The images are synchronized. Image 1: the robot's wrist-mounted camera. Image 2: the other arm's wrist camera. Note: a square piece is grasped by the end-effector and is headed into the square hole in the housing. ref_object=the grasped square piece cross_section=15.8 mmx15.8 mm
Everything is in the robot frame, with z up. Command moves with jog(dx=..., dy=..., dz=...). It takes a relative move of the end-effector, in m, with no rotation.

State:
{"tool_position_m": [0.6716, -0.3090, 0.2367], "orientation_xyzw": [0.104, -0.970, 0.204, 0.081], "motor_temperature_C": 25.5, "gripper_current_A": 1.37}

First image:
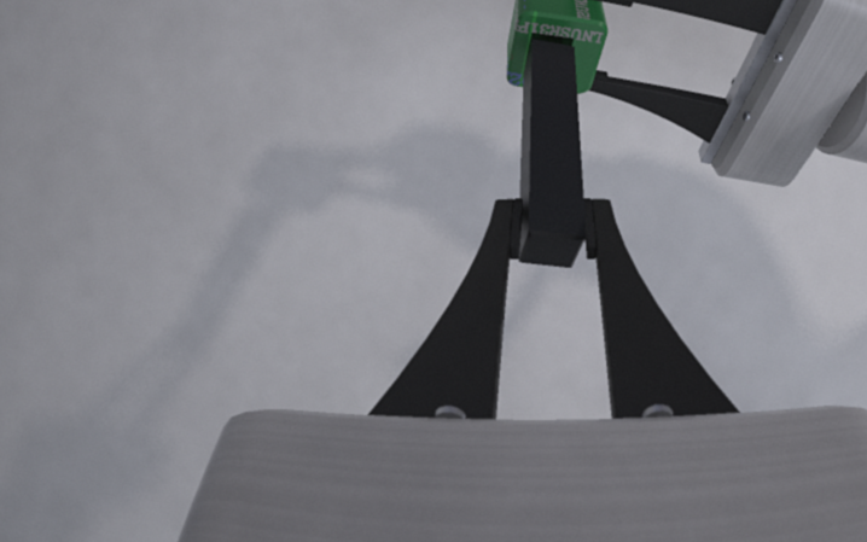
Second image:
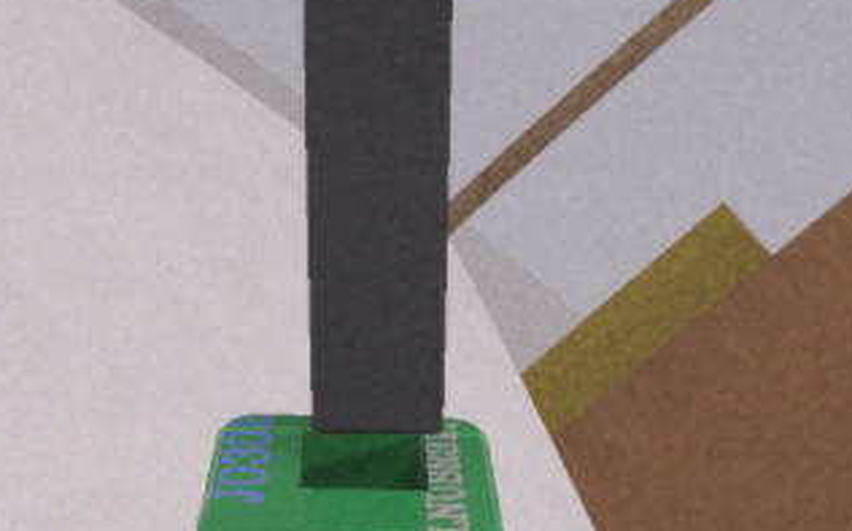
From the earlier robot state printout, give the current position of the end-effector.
[0.6716, -0.3090, 0.2367]

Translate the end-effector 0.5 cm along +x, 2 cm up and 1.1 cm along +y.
jog(dx=0.0050, dy=0.0110, dz=0.0200)
